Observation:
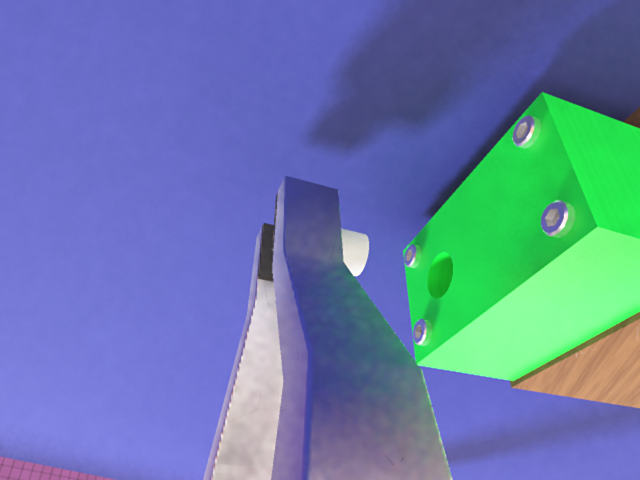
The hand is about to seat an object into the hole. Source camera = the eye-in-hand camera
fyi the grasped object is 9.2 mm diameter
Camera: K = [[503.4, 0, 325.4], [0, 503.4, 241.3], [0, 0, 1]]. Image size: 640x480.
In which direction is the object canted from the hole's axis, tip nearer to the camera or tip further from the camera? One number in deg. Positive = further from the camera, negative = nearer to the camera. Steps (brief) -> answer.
If it were straight, the object would be seen about 69° from end-on
It's seen about 69° from end-on
Its back end leans 69 - 69 = 0°
So: 0

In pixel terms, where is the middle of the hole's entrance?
(439, 275)

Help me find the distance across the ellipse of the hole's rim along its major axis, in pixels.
47

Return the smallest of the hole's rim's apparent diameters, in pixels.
24

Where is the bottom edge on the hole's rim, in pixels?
(434, 298)

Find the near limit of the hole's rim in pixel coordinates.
(452, 278)

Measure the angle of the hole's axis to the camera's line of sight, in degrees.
60

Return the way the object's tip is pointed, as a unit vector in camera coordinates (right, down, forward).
[0.93, 0.22, 0.29]

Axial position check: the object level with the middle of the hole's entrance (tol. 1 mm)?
no

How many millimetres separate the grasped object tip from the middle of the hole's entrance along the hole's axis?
19.8 mm

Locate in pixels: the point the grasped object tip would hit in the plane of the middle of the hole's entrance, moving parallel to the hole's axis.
(439, 273)
